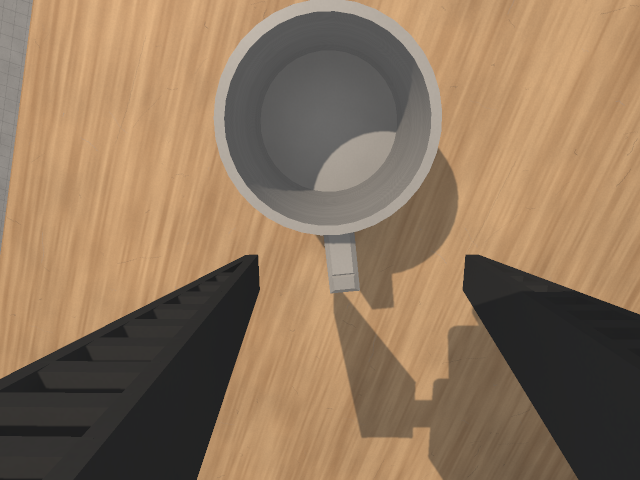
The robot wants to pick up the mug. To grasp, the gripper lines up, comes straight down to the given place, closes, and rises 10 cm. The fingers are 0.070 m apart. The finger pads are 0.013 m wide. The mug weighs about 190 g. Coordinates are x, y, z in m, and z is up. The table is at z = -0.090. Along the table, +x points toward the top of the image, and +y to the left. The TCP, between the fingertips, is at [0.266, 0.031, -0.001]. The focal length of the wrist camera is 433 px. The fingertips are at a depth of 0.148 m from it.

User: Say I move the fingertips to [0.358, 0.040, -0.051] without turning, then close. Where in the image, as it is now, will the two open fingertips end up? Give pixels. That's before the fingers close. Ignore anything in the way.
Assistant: [248, 12] and [425, 9]

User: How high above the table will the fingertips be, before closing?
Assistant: 0.039 m

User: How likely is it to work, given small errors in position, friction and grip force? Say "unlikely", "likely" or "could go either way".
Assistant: unlikely
